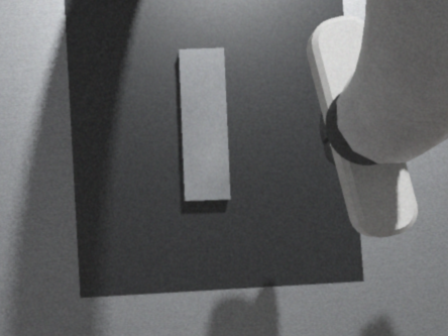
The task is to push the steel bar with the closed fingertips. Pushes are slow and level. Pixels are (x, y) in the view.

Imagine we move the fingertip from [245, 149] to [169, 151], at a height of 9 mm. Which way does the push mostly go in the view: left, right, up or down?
left

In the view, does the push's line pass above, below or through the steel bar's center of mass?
Below it

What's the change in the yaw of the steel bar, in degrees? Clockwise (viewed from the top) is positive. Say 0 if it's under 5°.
44
